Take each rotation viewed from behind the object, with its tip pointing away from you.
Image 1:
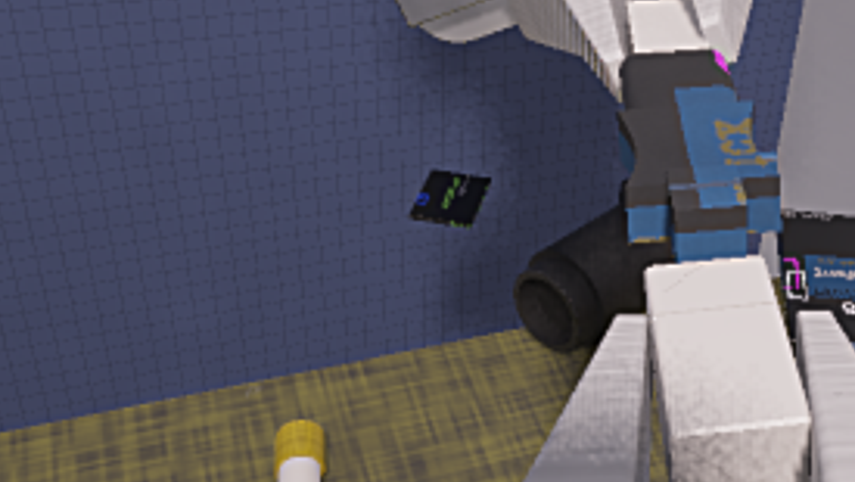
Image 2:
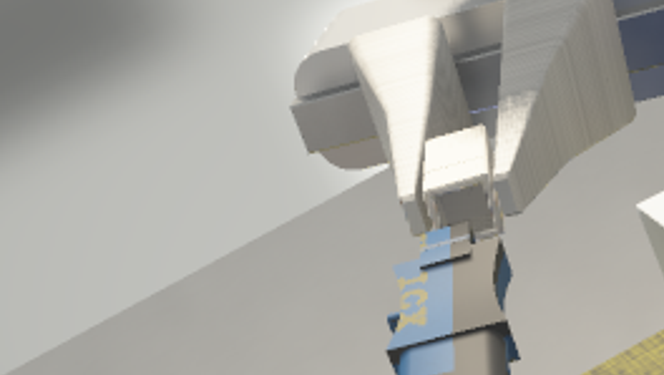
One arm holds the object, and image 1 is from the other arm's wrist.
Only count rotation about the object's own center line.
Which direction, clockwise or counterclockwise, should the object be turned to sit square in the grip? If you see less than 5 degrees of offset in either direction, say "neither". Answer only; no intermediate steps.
Clockwise
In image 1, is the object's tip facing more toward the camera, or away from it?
Toward
